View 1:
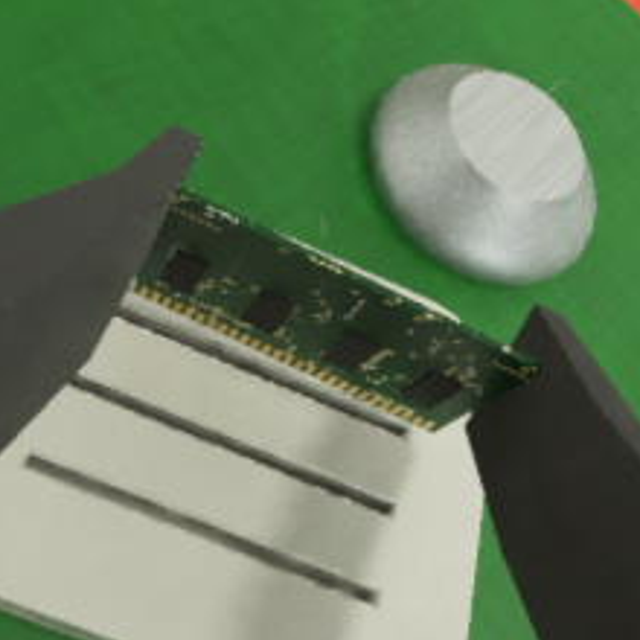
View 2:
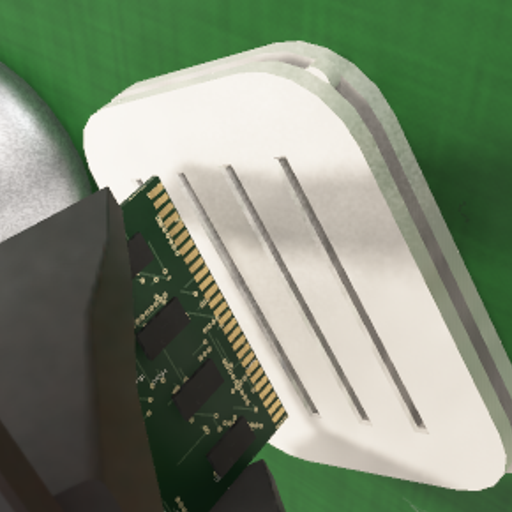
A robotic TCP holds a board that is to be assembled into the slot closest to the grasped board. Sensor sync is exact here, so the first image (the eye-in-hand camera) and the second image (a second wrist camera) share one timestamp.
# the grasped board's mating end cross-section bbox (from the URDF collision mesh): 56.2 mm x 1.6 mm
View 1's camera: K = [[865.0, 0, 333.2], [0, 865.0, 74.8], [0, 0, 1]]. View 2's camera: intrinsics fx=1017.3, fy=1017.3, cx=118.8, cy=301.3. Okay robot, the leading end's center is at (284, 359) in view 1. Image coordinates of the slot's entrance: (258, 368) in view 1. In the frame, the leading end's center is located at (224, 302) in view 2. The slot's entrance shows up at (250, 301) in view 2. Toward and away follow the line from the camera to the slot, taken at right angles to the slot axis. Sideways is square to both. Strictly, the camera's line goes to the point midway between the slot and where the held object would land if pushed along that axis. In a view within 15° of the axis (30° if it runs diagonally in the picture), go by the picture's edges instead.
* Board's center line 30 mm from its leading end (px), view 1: (352, 291)
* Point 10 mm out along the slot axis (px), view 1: (277, 347)
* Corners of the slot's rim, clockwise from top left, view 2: (176, 177), (183, 176), (317, 414), (310, 413)
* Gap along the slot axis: 4.1 mm
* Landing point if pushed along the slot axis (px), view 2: (238, 288)
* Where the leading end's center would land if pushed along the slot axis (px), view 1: (277, 367)
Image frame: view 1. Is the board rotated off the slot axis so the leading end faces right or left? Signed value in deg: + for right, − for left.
+1
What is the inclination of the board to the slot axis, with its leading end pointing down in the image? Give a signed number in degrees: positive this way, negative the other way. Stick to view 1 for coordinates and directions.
-2
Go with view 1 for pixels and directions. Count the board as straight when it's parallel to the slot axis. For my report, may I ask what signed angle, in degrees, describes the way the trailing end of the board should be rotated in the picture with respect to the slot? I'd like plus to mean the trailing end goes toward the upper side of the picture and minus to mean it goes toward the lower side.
+2°
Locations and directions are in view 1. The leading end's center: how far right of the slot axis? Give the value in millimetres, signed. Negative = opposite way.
+3.3
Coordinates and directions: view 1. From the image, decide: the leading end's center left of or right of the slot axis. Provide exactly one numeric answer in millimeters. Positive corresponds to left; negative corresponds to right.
-3.3
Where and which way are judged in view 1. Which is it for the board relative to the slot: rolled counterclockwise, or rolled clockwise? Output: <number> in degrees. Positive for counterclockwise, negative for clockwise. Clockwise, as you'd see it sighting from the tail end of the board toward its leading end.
-2
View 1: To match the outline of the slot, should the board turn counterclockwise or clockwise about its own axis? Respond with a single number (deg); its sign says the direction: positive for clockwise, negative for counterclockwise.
-2
